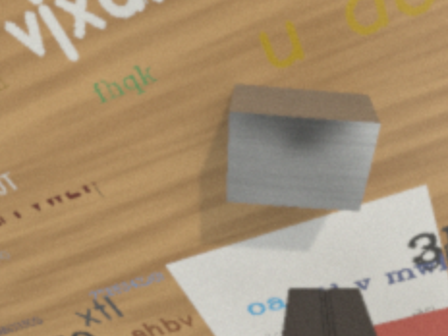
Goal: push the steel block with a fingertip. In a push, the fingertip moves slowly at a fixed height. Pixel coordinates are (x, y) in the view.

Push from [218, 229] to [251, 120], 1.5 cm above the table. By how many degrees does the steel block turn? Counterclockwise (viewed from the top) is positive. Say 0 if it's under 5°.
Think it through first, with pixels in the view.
In the view, it goes mostly up.
The center of mass is at [297, 147]. Projected to the push's height, it's at [298, 152].
The push's line passes left of the center of mass.
Pushing up, left of the center of mass, turns it clockwise.
Answer: -52
